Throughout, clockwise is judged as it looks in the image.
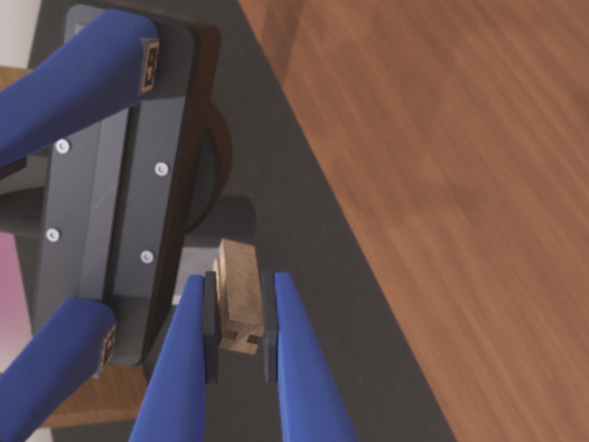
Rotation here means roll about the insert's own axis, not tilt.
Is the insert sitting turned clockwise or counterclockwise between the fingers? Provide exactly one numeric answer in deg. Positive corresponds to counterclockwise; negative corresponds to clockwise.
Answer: -19
